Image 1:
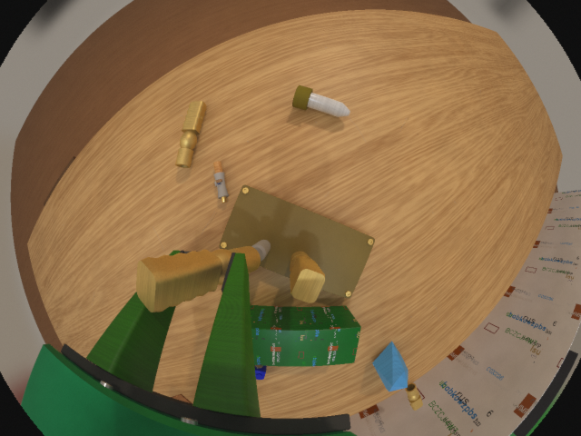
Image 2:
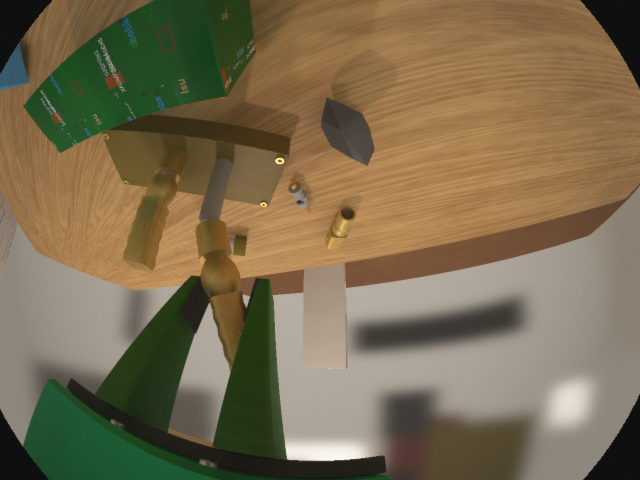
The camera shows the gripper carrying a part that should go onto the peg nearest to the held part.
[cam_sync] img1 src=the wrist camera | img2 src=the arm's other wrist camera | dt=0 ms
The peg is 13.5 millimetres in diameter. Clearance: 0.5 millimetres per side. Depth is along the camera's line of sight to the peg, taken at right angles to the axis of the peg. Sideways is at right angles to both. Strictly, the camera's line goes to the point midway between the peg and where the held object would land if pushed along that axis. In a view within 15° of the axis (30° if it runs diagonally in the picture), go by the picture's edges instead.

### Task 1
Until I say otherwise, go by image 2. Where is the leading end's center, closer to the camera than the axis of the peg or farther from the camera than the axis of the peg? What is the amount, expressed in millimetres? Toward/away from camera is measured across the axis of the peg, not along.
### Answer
closer, 5.0 mm
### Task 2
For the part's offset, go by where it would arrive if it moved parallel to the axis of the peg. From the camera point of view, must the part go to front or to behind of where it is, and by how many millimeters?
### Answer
To behind, 5.0 mm
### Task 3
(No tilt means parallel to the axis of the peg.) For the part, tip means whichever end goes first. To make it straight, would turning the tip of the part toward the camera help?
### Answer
Yes
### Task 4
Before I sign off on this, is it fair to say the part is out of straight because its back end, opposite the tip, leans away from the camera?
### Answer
No
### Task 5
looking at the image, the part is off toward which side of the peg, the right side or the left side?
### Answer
the right side
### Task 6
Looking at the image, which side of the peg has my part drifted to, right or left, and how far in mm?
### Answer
Right, 2.4 mm
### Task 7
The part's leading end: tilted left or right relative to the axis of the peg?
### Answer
left
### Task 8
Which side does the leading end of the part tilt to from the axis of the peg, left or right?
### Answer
left
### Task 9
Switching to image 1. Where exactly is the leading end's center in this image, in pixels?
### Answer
(249, 258)
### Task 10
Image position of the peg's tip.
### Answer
(256, 253)
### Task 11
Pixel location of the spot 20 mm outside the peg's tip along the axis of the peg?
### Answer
(252, 258)
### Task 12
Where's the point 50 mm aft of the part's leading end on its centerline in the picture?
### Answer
(199, 272)
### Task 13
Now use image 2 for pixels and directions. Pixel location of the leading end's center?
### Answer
(210, 228)
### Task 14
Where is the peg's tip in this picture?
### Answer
(208, 223)
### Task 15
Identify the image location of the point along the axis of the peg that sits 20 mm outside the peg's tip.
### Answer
(201, 253)
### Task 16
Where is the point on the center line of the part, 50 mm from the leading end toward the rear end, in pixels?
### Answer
(229, 312)
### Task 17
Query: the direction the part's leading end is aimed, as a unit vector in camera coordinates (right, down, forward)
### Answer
[-0.36, -0.85, 0.37]
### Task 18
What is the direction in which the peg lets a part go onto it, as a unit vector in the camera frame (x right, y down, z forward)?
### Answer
[0.00, -0.92, 0.40]
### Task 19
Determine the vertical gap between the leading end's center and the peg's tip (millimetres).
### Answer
5.4 mm
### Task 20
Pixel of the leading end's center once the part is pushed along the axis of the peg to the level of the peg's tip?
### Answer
(212, 220)
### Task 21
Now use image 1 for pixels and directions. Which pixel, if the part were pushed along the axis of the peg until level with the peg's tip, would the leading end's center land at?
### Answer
(250, 257)
